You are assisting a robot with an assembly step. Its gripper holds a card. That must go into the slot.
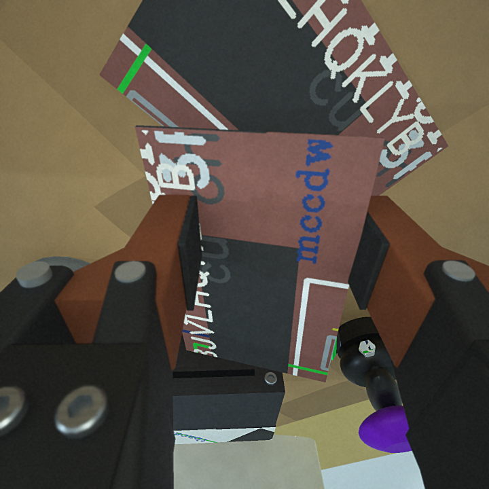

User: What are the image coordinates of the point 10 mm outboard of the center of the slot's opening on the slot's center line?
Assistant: (187, 362)
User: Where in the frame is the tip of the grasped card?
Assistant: (252, 364)
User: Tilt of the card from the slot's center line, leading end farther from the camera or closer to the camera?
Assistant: closer
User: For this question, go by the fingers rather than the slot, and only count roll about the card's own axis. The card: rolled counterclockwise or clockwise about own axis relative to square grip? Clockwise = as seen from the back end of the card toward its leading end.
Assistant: clockwise
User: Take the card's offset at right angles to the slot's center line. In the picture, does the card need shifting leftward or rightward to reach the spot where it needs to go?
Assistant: It needs shifting leftward.
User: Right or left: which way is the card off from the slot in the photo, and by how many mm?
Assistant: Right, 25.3 mm
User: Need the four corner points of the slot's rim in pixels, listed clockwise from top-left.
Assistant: (123, 373), (254, 369), (255, 375), (121, 380)
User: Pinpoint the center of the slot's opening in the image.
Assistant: (189, 374)
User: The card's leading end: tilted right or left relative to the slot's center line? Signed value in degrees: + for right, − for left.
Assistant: 3
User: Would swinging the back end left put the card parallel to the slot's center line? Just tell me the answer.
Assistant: no
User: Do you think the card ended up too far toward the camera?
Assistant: Yes
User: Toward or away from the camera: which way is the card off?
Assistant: Toward the camera
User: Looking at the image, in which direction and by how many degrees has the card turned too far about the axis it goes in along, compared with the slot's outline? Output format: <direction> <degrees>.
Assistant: clockwise 18
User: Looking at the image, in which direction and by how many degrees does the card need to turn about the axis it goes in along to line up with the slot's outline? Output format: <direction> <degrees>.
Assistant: counterclockwise 18
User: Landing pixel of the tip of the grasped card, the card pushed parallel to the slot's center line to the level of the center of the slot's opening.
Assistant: (250, 385)
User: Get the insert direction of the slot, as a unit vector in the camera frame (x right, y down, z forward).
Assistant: [-0.04, 0.75, 0.66]
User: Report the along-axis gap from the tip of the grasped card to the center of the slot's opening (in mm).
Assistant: 17.7
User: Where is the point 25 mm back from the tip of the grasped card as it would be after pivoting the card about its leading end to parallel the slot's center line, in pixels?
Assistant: (256, 326)
